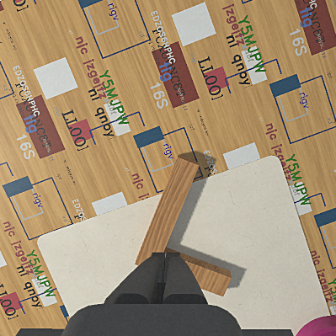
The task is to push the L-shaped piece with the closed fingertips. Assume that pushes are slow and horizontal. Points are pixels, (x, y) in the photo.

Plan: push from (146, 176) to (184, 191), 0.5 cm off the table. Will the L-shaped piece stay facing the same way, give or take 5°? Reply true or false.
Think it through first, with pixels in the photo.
In the photo, it goes mostly right.
The center of mass is at (177, 236).
The push's line passes above the center of mass.
Pushing right, above the center of mass, turns it clockwise.
Answer: false
